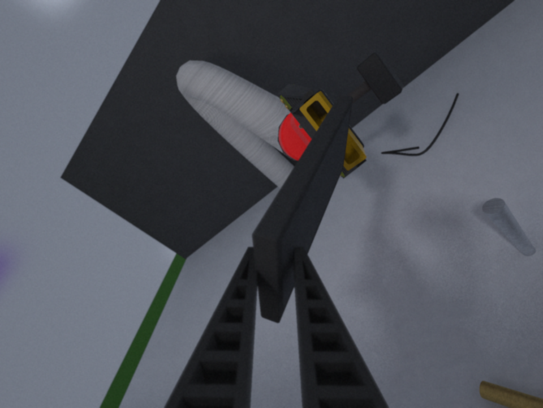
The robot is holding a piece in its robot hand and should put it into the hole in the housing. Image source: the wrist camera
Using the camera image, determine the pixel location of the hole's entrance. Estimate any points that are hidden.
(333, 133)
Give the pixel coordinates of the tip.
(341, 134)
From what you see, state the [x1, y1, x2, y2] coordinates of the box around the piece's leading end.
[331, 95, 352, 168]
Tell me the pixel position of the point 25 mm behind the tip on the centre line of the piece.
(332, 152)
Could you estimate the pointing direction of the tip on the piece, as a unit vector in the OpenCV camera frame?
[0.39, -0.61, 0.69]
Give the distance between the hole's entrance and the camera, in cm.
25.4 cm
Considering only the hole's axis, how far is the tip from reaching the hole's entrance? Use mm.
Can't tell exactly from nearly end-on: probably 24 to 50 mm. A side view would settle it.
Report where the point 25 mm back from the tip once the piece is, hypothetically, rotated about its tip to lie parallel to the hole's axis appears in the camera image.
(341, 141)
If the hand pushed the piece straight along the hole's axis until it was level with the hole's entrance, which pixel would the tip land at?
(340, 128)
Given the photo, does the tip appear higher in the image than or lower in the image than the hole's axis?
Higher
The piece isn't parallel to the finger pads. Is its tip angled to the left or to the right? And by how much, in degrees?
22° right
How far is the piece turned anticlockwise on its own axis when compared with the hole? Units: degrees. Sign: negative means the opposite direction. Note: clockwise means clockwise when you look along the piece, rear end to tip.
-44
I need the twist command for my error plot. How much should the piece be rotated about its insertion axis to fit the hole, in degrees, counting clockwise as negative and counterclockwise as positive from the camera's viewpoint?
44°
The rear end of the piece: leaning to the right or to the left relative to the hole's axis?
Left
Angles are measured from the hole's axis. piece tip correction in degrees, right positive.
-11
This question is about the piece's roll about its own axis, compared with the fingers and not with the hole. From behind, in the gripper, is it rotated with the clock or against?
against
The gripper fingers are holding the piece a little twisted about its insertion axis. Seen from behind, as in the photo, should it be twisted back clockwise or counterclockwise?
Clockwise
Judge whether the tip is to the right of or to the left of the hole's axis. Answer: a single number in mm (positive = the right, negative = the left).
5
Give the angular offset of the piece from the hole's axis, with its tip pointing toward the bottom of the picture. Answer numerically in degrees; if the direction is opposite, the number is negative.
-17
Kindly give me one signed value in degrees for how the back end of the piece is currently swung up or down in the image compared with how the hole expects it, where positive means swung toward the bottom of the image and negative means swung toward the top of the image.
+17°
